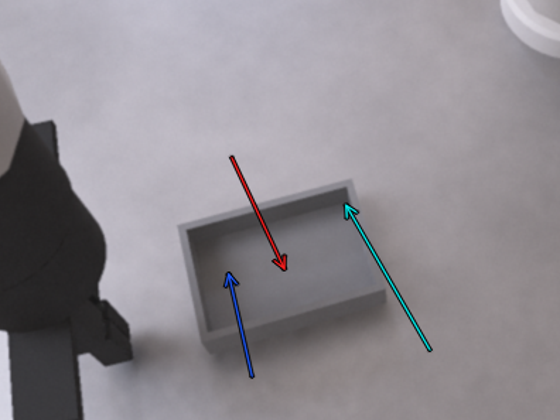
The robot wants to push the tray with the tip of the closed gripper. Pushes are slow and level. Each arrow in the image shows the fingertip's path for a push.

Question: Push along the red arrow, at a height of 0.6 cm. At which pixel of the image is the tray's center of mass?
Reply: [283, 266]

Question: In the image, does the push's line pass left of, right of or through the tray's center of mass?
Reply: Through it

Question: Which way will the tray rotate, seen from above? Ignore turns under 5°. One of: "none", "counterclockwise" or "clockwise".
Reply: none
